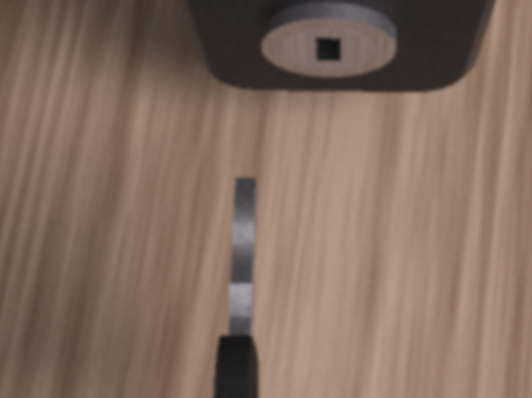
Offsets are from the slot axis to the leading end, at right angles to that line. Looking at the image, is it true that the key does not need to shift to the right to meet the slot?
No
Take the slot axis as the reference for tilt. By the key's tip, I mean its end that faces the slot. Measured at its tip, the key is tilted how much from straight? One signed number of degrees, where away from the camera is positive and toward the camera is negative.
+3°
